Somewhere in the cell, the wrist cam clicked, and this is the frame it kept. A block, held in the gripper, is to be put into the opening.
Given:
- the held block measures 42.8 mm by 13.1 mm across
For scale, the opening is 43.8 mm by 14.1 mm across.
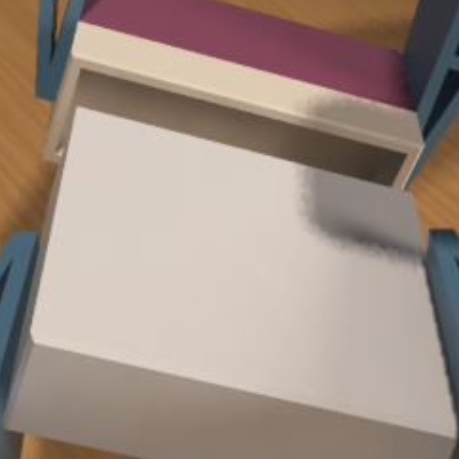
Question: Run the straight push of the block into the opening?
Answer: Yes. It's lined up and straight, so push it straight in.
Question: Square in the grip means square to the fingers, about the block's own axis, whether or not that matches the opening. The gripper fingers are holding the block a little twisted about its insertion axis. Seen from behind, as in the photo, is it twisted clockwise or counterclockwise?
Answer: Clockwise
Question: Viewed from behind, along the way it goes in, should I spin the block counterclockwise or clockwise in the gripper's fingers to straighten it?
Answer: counterclockwise
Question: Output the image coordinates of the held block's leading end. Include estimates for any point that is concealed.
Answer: (231, 188)
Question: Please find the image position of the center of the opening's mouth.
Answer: (231, 154)
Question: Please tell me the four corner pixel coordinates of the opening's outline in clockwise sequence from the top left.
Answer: (80, 67), (407, 154), (368, 233), (54, 154)
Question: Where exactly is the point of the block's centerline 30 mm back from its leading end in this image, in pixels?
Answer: (233, 377)
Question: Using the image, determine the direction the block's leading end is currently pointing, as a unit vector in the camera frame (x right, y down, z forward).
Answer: [0.00, -0.48, 0.88]
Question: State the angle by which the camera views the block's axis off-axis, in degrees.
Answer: 39°
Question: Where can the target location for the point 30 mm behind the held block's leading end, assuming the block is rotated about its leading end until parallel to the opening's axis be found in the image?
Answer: (233, 377)
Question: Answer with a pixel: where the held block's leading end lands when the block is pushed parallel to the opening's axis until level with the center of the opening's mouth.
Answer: (231, 152)
